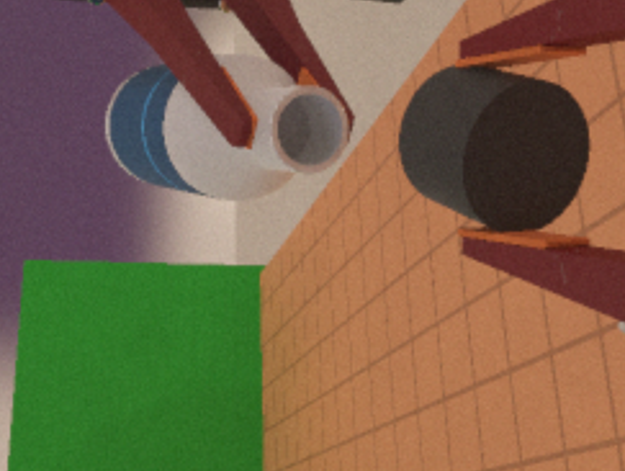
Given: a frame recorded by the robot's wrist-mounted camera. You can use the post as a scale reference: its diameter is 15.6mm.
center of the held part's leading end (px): (459, 134)
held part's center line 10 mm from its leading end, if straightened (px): (502, 135)
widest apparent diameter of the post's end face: 88 px
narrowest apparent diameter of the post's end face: 79 px
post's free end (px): (310, 129)
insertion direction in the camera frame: [-0.50, -0.02, 0.87]
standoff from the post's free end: 41.8 mm

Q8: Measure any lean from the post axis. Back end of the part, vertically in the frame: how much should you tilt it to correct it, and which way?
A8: 10°, up

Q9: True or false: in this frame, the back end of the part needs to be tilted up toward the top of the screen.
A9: True

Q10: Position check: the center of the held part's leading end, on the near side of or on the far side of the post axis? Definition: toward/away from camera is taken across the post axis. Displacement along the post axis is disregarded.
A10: far side

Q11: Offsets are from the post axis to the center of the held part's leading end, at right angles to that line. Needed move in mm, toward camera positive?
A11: 3.2 mm
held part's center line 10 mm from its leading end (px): (501, 149)
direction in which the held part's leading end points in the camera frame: [-0.49, -0.19, 0.85]
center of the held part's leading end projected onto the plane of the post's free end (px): (326, 130)
